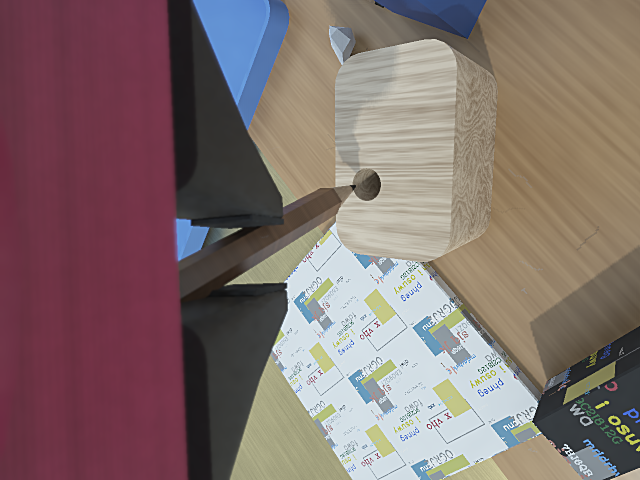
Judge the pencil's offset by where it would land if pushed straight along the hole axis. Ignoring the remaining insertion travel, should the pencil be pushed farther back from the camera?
No.
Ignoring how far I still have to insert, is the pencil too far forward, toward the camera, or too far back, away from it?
It's too far back.
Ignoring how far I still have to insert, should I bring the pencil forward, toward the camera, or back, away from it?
I should bring it forward.
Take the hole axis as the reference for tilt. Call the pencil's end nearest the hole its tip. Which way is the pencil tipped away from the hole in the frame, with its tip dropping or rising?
rising
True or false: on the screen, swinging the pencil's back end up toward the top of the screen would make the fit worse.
False
